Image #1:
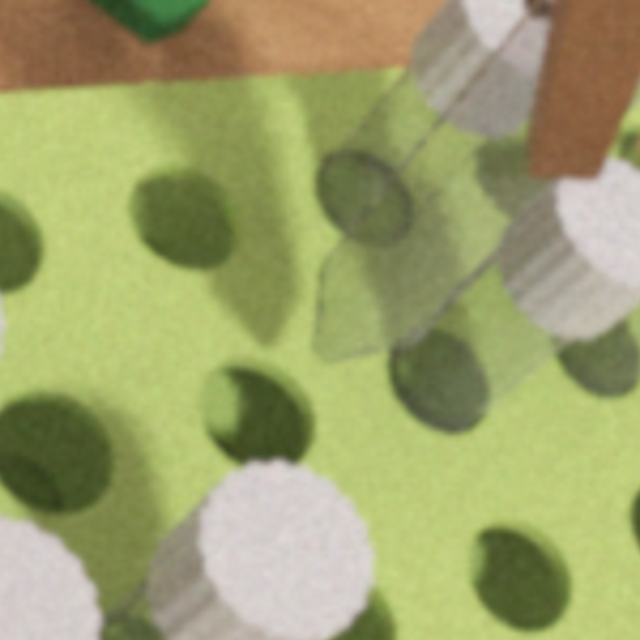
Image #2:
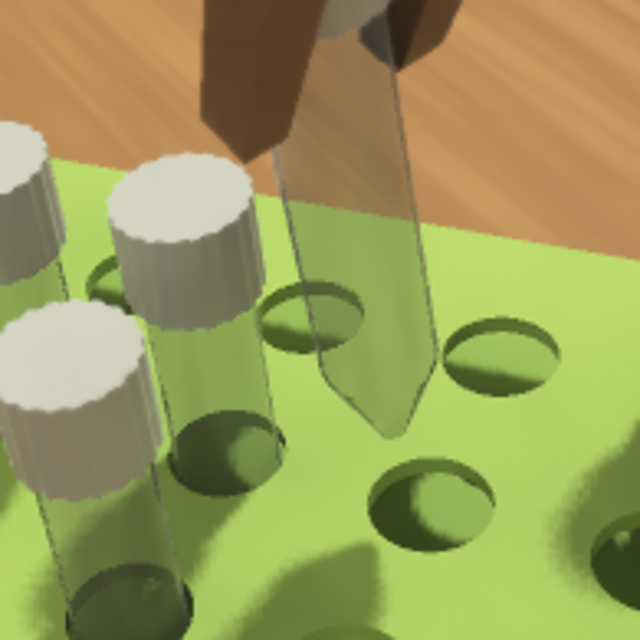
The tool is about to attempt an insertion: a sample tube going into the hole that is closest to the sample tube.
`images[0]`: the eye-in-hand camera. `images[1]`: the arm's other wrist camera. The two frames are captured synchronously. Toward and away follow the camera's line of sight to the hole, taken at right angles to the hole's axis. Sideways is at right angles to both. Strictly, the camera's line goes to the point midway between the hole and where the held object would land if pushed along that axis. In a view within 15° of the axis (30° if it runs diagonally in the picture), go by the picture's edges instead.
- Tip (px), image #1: [324, 351]
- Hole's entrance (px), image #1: [258, 414]
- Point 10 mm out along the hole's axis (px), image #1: [298, 373]
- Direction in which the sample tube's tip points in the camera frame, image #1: [-0.46, 0.57, 0.68]
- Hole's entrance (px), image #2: [430, 503]
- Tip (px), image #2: [392, 428]
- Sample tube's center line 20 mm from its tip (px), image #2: [365, 287]
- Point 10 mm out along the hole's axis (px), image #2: [424, 437]
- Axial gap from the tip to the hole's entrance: 12 mm
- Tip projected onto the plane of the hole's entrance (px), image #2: [400, 505]
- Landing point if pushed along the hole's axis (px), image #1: [277, 399]
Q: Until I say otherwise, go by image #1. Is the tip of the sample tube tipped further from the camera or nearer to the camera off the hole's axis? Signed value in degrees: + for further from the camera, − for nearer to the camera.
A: -4
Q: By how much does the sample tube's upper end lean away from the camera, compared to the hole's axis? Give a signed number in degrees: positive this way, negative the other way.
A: 4
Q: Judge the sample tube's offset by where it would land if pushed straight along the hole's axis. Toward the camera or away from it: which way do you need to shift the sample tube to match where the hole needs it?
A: Toward
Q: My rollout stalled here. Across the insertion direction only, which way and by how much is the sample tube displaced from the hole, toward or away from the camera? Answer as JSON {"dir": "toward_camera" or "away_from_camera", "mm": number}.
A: {"dir": "away_from_camera", "mm": 3}
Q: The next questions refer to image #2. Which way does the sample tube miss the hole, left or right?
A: left
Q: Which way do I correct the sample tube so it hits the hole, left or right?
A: right
